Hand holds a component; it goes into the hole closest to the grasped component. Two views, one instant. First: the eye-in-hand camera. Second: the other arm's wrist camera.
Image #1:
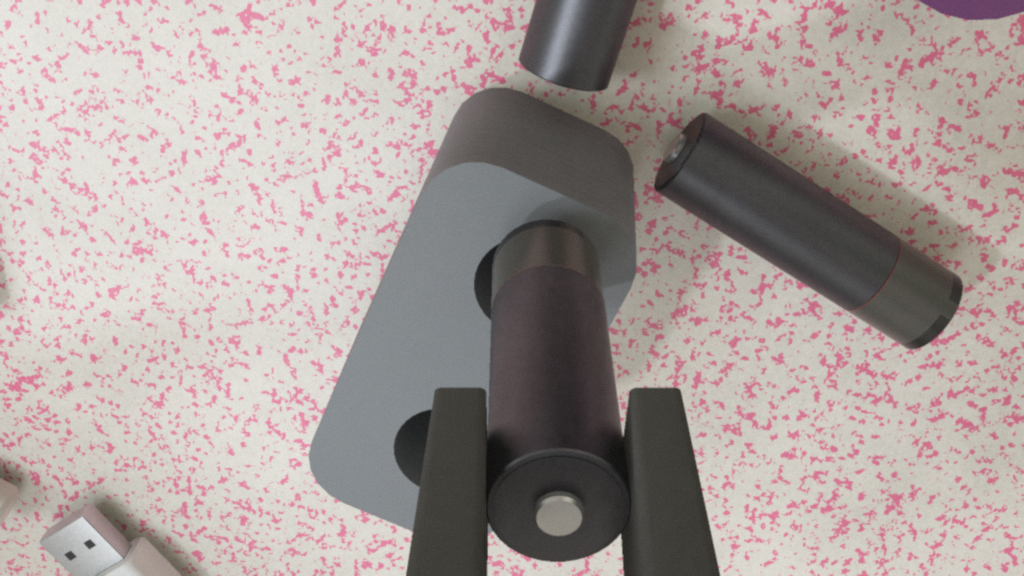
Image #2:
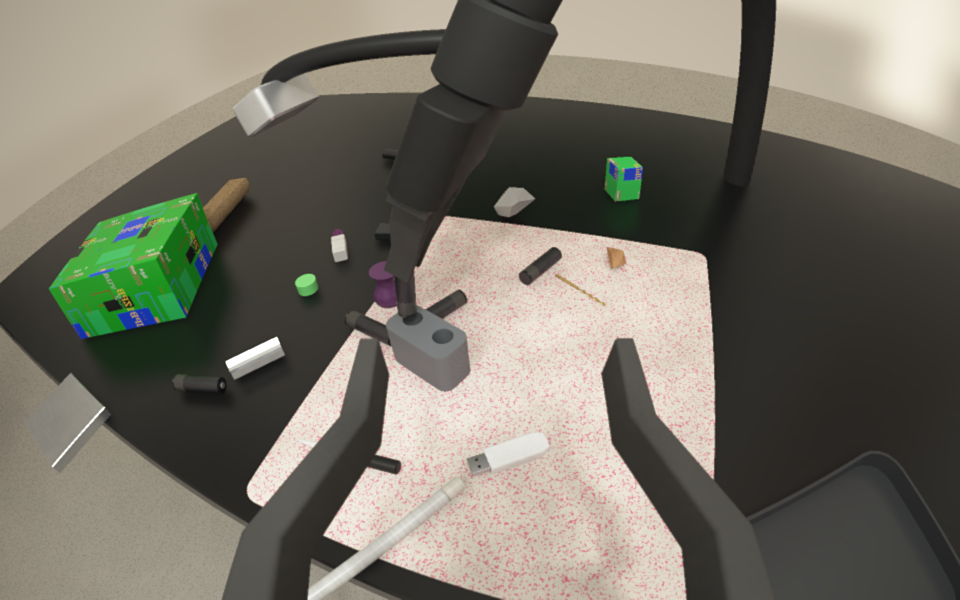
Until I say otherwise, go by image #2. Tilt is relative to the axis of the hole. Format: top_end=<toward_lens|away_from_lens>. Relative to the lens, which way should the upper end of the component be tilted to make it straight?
top_end=toward_lens
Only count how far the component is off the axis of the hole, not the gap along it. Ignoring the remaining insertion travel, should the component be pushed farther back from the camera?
No.
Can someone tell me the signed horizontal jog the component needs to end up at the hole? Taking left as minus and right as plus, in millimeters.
+3 mm
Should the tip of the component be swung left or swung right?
It should be swung right.
